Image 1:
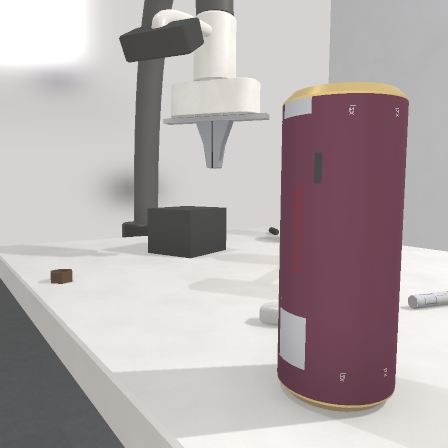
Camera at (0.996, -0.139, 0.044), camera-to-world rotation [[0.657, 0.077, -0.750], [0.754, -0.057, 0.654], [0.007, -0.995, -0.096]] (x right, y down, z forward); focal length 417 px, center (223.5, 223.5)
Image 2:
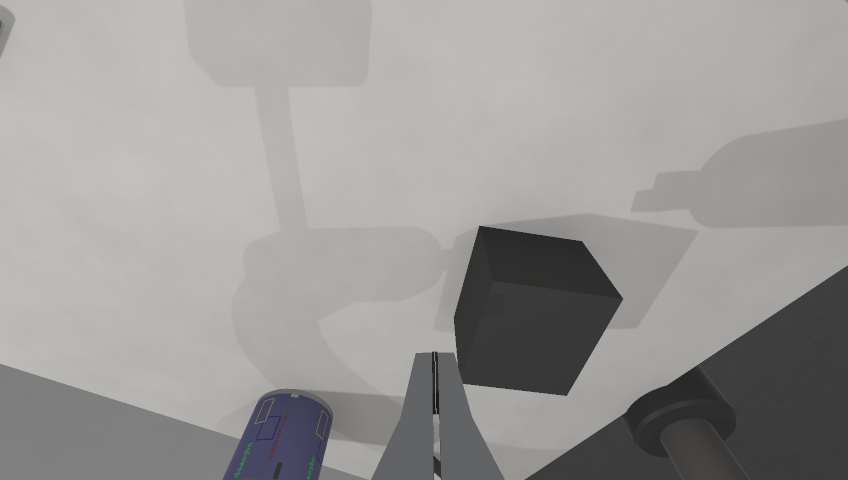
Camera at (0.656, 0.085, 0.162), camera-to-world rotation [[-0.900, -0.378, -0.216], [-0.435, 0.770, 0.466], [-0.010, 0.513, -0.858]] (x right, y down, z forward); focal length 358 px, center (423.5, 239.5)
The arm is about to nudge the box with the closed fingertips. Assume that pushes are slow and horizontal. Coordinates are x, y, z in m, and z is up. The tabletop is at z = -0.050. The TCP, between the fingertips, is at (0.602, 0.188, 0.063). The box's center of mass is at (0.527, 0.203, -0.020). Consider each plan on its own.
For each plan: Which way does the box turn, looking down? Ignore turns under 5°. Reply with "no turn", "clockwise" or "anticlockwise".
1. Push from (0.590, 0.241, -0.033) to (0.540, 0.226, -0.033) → anticlockwise
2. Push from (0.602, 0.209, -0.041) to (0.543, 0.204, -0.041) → no turn
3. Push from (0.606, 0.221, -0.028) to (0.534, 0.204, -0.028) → no turn
